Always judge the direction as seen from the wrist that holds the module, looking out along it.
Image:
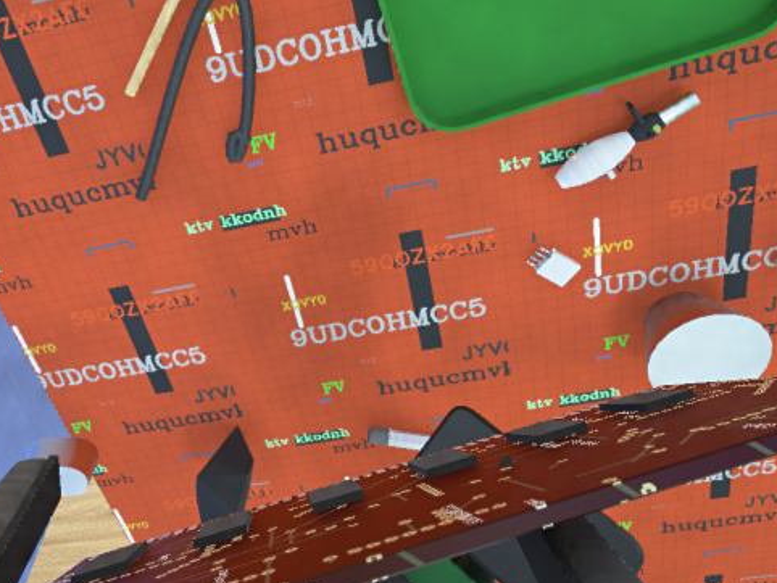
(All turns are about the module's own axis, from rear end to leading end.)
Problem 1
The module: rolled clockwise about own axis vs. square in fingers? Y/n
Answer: no
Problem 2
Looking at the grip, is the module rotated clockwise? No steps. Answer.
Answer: no
